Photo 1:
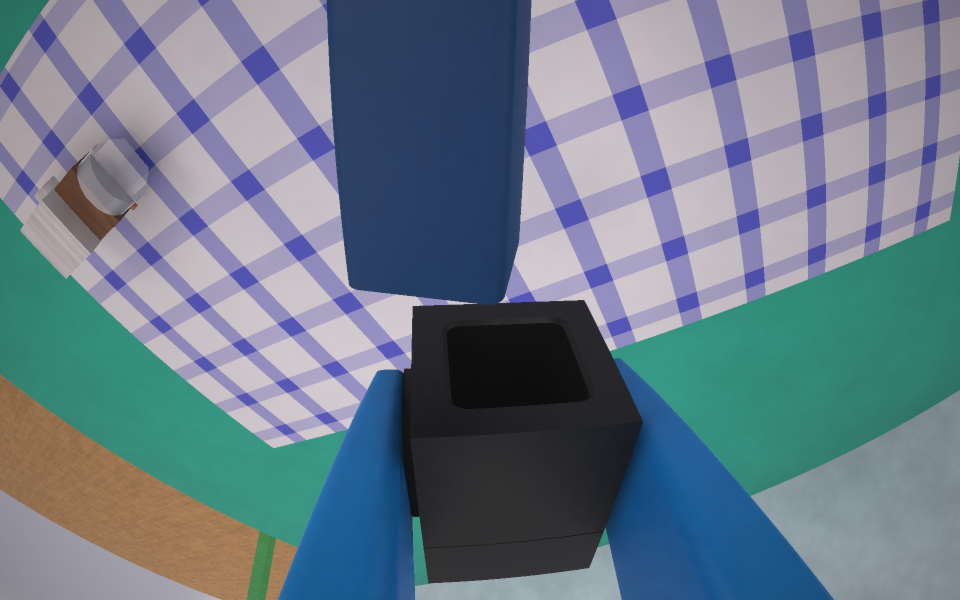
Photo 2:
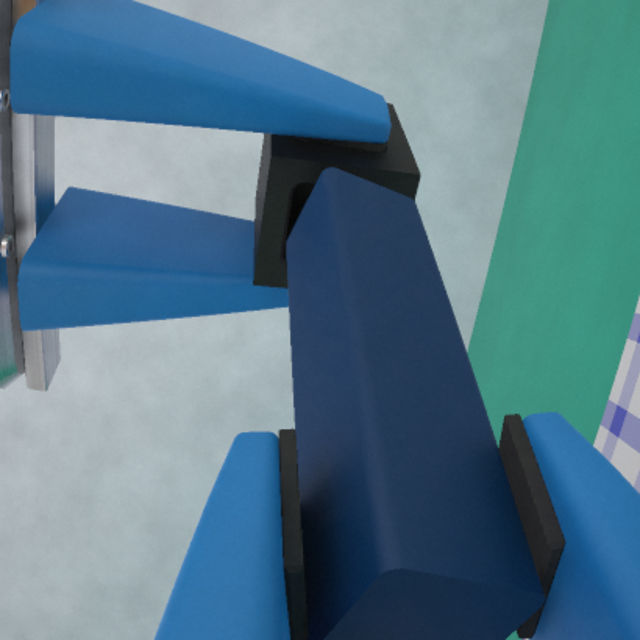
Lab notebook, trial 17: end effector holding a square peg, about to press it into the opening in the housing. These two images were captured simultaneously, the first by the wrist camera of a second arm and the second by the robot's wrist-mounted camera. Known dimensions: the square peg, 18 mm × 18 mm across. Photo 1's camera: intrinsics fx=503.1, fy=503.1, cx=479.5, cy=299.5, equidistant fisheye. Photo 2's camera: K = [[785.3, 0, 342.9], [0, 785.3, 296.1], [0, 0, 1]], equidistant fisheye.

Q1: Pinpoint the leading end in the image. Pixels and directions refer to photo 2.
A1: (350, 226)
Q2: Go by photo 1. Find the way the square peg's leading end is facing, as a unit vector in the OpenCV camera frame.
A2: [-0.02, 0.85, 0.53]
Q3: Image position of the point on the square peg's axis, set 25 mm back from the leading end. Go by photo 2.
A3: (366, 309)
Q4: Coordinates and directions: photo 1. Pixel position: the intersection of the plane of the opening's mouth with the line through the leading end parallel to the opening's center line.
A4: (442, 360)
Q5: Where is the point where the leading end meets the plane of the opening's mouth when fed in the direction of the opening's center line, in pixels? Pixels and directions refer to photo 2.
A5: (343, 185)
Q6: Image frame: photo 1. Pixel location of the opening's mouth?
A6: (513, 357)
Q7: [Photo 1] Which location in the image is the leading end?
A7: (439, 259)
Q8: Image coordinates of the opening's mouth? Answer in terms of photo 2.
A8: (334, 231)
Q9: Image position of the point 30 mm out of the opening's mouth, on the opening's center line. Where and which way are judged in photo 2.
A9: (347, 321)
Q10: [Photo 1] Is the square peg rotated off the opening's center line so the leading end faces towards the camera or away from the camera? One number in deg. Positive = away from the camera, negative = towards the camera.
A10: 0
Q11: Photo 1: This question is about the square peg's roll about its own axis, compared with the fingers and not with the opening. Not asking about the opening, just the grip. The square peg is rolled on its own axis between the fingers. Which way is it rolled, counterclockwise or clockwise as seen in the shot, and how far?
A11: Clockwise, 26°
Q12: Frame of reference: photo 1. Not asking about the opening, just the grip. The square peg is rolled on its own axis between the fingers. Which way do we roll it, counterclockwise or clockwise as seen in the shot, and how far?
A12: Counterclockwise, 26°
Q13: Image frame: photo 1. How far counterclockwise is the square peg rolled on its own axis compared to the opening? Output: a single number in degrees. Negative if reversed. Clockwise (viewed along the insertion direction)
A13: -16
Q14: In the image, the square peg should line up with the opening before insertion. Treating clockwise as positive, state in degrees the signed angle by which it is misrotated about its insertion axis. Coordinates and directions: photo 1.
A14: +16°
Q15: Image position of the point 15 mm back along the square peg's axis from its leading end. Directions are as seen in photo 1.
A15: (438, 139)
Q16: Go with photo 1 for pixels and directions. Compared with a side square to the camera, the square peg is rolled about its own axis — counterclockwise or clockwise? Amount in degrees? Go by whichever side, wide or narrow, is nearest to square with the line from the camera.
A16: Clockwise, 15 deg
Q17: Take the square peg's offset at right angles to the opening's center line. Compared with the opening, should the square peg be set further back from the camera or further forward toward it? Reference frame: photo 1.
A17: Further back
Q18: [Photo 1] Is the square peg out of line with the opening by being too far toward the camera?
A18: Yes
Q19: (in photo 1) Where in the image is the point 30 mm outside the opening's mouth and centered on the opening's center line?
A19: (528, 146)
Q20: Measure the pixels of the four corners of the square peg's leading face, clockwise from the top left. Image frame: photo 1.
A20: (394, 225), (520, 236), (502, 306), (343, 288)
